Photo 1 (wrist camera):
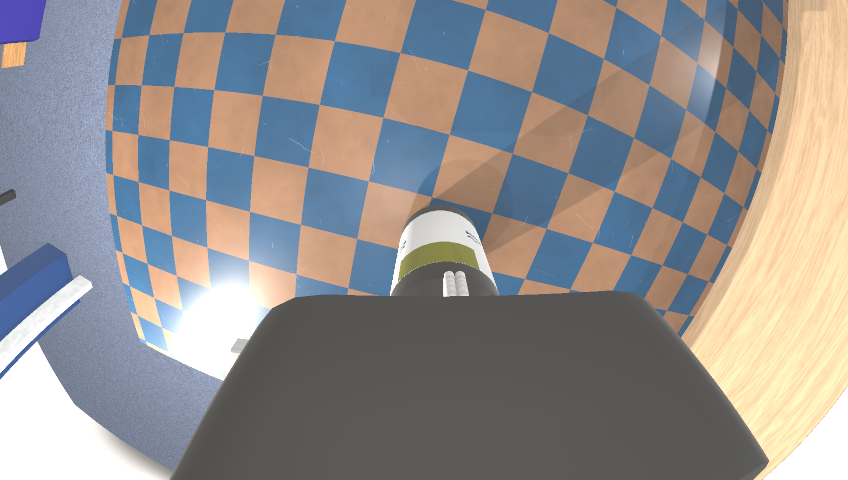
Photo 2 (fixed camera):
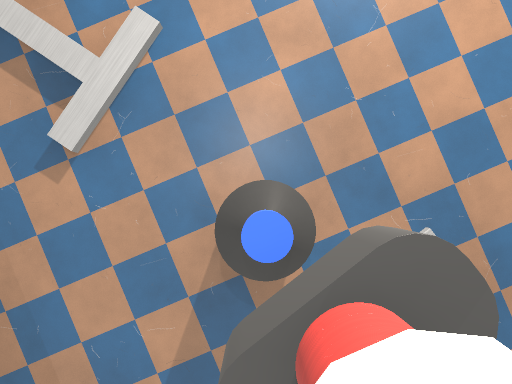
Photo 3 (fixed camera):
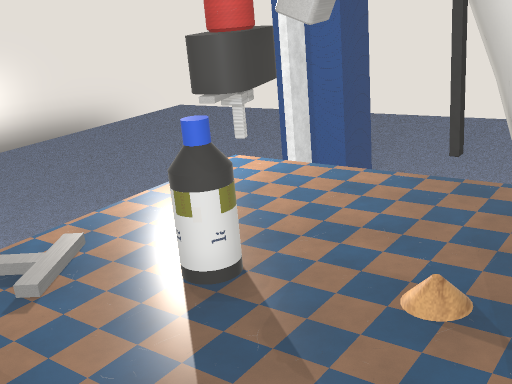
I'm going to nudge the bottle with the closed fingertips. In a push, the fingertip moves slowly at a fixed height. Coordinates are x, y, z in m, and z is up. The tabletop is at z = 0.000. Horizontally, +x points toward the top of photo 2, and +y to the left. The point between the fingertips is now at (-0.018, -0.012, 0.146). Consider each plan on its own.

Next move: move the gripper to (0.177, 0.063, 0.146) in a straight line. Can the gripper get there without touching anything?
No

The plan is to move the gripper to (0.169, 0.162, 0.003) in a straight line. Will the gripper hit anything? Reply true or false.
true

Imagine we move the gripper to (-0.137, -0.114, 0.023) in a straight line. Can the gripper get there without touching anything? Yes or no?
Yes
